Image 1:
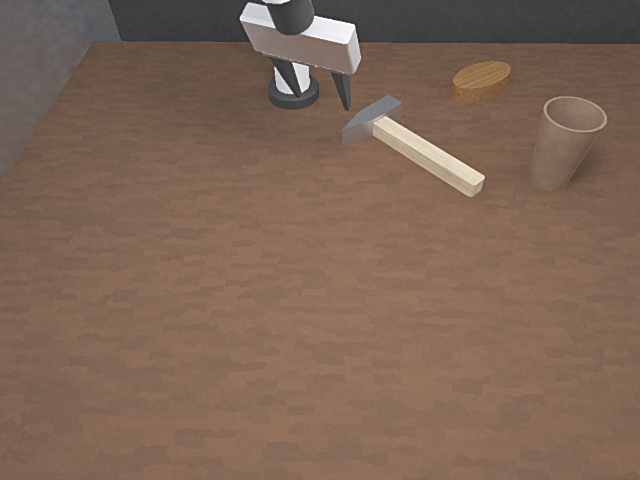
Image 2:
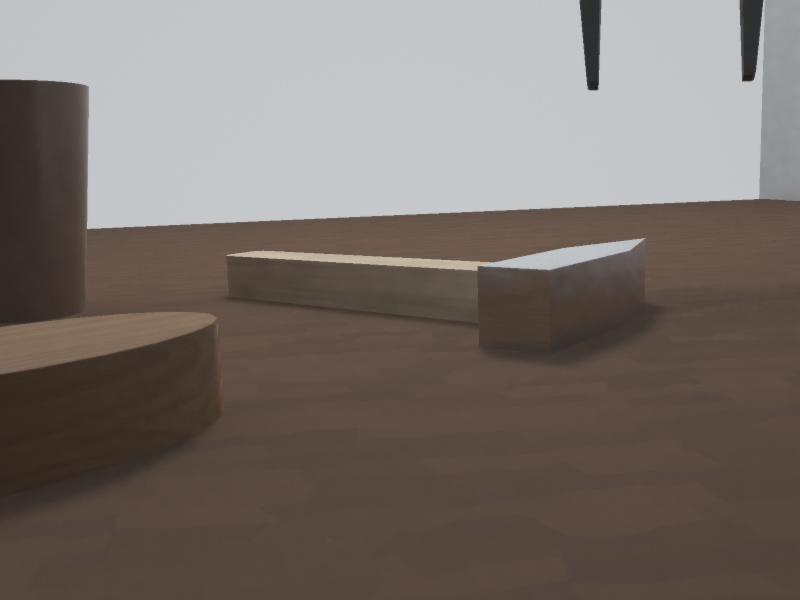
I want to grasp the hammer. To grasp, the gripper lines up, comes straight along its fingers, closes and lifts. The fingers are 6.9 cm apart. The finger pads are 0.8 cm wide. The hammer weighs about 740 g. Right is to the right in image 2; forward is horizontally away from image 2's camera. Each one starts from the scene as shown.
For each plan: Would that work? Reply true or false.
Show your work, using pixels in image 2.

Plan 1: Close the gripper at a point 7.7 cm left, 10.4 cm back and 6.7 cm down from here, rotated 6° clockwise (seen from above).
Open fingertips: [467, 241] and [642, 241]
Their height above the table: 3.7 cm
Way in: clear.
Between the pads: nothing. They close 0.5 cm short of it.
Answer: false

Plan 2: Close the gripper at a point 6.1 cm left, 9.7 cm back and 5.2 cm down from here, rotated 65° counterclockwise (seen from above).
Open fingertips: [543, 206] and [627, 196]
Their height above the table: 5.1 cm
Way in: clear.
Between the pads: nothing. They close 2.1 cm short of it.
Answer: false
